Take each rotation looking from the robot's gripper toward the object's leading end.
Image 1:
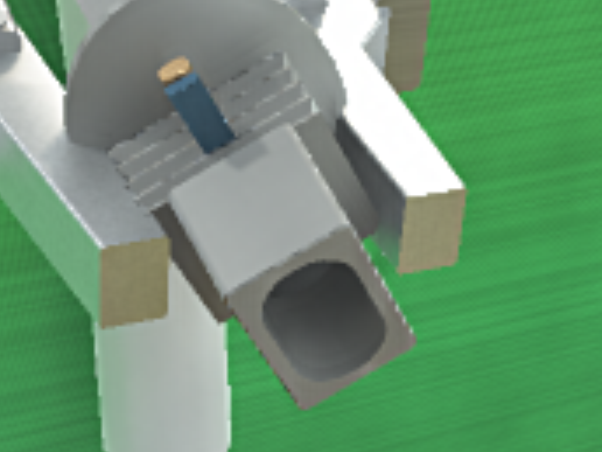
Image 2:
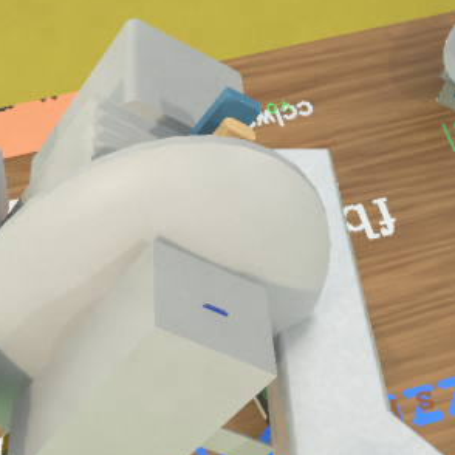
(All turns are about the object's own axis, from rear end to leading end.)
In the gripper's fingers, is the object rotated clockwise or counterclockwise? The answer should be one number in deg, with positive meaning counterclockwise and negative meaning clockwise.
-30
